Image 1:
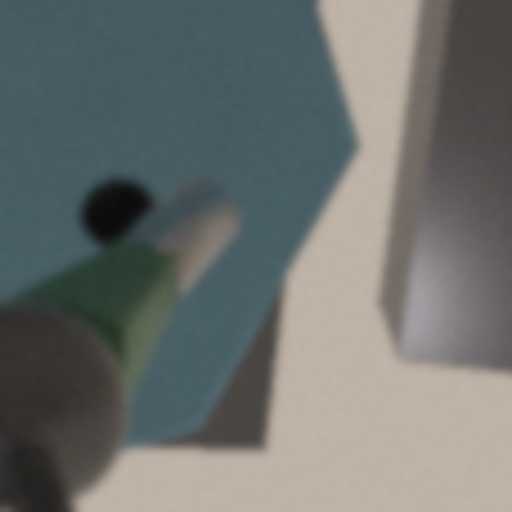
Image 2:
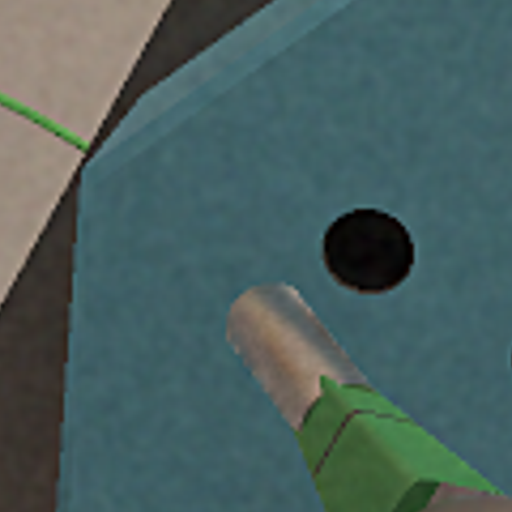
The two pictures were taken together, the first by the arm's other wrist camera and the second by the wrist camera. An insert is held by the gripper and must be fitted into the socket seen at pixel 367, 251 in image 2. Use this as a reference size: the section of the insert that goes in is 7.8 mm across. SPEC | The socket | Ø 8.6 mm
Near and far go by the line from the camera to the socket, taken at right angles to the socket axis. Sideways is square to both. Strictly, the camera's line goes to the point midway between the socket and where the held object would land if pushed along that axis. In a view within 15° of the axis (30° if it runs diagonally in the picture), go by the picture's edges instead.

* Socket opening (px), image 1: [118, 213]
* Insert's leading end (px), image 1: [204, 211]
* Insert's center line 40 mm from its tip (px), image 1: [38, 387]
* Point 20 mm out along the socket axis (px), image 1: [156, 281]
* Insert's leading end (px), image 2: [263, 317]
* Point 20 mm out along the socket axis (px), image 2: [339, 333]
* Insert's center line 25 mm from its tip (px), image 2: [379, 471]
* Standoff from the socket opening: 13.4 mm
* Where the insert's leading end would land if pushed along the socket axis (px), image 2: [287, 263]
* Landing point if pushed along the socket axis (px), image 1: [175, 171]
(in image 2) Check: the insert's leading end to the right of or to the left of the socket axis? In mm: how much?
Left, 7.0 mm
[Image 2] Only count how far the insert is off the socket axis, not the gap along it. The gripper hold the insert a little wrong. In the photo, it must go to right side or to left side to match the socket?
Right side
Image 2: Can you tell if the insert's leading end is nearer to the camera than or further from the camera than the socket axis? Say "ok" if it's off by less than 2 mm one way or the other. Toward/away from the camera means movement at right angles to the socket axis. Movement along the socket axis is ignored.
Further
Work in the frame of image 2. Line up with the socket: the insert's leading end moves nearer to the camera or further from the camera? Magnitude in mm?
Nearer, 4.3 mm
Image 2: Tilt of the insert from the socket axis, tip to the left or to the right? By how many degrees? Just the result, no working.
Left, 34°
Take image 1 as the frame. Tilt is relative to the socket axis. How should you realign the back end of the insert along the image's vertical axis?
Tilt it up
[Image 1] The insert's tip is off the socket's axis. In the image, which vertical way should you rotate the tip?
Down
